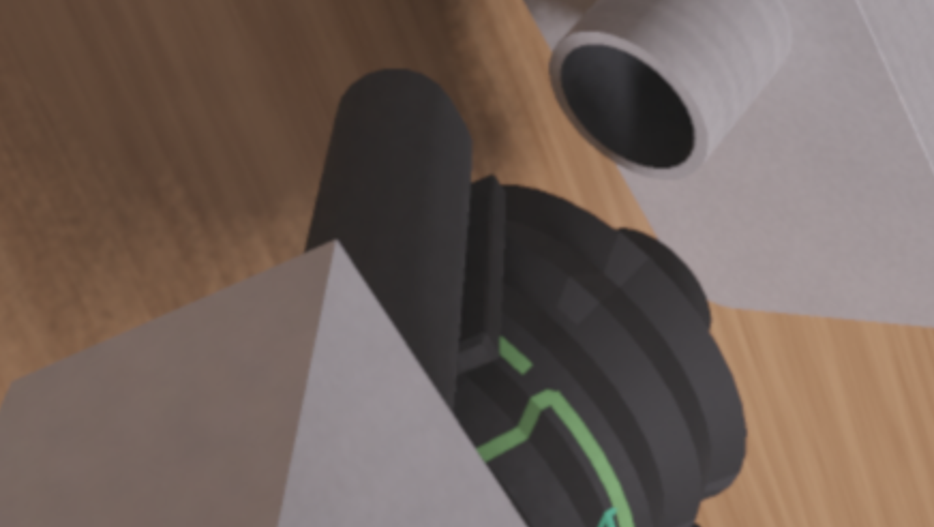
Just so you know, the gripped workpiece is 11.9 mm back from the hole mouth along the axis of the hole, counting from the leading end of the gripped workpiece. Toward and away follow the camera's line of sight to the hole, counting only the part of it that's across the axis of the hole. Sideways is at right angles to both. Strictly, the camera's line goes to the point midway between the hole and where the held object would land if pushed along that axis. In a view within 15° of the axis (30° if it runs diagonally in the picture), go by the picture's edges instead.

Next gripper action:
Swing the gripped workpiece's rear end 8° to the right, pivoting on its tip. Move the gripped workpiece 12.1 mm to the left and 1.8 mm toward the viewer. Then guide it straight in.
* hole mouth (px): (626, 107)
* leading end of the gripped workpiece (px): (653, 288)
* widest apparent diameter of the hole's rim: 160 px
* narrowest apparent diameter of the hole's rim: 92 px
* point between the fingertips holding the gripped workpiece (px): (546, 363)
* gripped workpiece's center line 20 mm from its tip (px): (502, 427)
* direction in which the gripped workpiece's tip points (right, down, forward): [0.65, -0.55, 0.52]
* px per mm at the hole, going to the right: 11.0
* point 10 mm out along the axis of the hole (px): (565, 178)
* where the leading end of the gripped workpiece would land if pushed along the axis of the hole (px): (722, 200)
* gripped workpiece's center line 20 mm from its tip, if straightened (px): (524, 452)
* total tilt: 8°
